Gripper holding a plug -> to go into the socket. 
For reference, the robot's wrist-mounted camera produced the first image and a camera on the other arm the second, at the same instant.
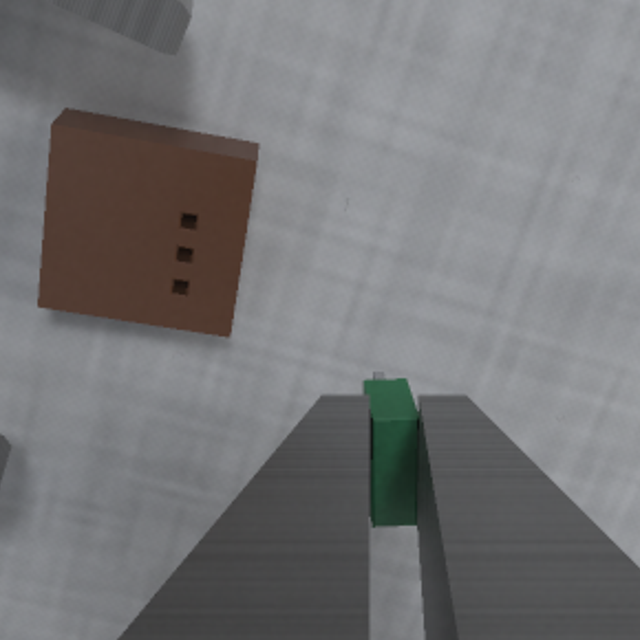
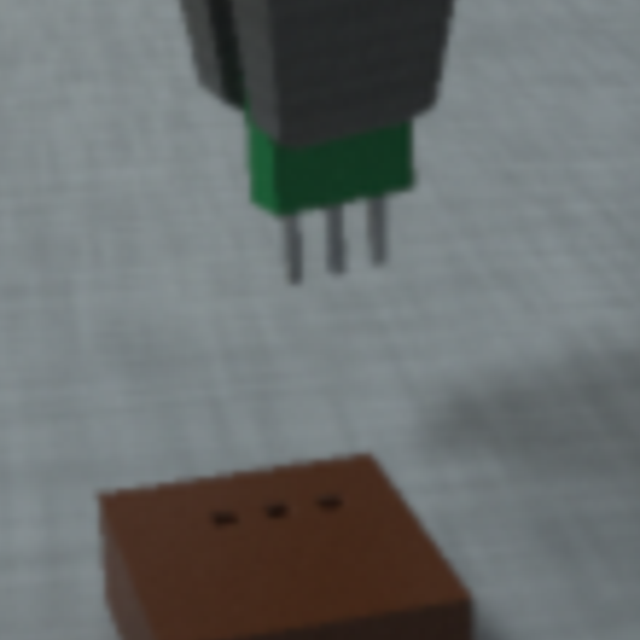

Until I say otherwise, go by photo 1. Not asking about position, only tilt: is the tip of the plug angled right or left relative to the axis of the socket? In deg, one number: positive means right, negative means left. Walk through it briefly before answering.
Tip at [378, 407]
20 mm back along its center line: [393, 467]
If it were straight, that would be at [388, 469]
The difference has a component of 5.0 px right
At about 7.45 px/mm, that's 5.0 / 7.45 = 0.7 mm
Its rear end leans asin(0.7 / 20) = 2° that way, so its tip points left
Answer: -2
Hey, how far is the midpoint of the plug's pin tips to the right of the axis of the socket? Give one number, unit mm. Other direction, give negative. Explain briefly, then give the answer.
Tip at [378, 407], socket at [183, 255]
Gap along the axis ≈ 9.9 mm
Pushed straight in, it lands at [373, 381]
Its miss has a component of 191.2 px right
Scale that way ≈ 6.61 px/mm
Offset = 191.2 / 6.61 = 28.9 mm
Answer: 28.9
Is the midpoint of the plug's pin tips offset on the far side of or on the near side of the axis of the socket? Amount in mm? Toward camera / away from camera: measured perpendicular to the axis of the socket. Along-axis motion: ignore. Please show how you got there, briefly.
Photo 1: tip at [378, 407], socket at [183, 255]
Photo 2: tip at [336, 272], socket at [279, 509]
Let g be the gap along the axis, d the offset away from photo 1's camera, and s the offset to the right in photo 1
s ≈ 28.9 mm
In photo 1 it looks 13.8 mm out along the axis: 0.31 g + 0.92 d - 0.25 s = 13.8
In photo 2 it looks 25.0 mm out along the axis: 0.88 g + 0.18 d + 0.44 s = 25.0
Solving: g = 10.0 mm, d = 19.5 mm
Answer: far side, 19.5 mm
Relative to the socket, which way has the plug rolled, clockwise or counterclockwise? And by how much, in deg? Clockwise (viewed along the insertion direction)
counterclockwise, 11°
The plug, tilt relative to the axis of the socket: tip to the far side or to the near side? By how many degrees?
far side, 1°
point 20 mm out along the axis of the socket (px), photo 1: [172, 300]
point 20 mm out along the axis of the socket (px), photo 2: [272, 309]
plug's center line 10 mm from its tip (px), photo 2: [332, 182]
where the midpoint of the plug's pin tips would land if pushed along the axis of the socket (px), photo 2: [338, 357]
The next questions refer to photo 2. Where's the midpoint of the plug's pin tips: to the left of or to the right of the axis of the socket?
right
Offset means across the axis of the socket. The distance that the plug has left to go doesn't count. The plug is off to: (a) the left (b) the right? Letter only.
b
